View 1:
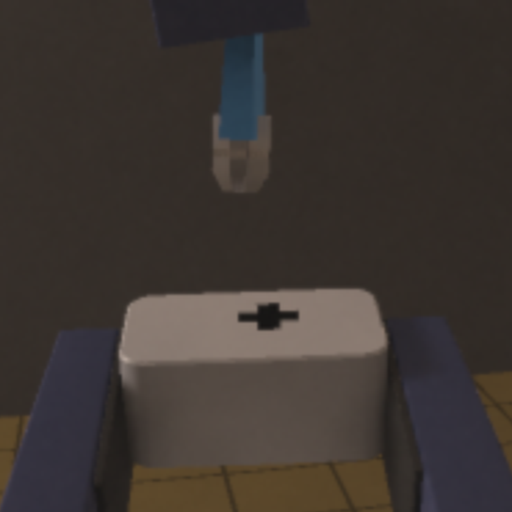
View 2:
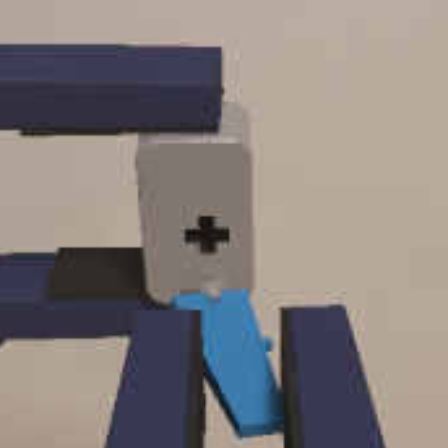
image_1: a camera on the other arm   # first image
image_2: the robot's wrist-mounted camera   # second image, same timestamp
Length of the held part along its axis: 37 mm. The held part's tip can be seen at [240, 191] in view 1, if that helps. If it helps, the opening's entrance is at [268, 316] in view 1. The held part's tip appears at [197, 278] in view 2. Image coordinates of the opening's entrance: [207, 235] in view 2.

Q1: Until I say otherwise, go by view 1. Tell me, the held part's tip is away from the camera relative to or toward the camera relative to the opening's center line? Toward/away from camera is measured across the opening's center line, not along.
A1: Toward
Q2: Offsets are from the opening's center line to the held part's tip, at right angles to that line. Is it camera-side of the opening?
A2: Yes.
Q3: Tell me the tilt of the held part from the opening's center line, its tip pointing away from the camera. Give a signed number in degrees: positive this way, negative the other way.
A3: -15.7
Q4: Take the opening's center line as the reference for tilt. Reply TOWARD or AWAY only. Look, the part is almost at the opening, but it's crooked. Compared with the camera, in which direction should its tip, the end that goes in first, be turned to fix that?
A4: AWAY
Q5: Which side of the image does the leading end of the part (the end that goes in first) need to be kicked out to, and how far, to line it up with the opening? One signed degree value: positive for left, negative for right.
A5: -3.6°
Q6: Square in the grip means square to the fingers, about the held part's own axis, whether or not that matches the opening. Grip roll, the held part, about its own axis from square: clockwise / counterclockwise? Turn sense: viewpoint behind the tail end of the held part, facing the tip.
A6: Clockwise
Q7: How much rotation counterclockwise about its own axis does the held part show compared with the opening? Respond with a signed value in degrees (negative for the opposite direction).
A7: -7.7
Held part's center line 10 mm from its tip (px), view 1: [242, 114]
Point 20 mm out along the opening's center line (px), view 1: [264, 177]
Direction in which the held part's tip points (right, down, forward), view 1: [-0.03, 0.99, 0.14]
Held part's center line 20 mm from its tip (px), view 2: [231, 354]
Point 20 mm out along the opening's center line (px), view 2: [206, 298]
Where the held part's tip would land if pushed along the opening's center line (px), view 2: [199, 221]
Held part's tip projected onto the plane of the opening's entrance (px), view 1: [245, 321]
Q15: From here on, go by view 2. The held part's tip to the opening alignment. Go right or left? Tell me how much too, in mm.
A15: Right, 1.5 mm
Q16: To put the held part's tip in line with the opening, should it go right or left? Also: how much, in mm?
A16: Right, 1.5 mm
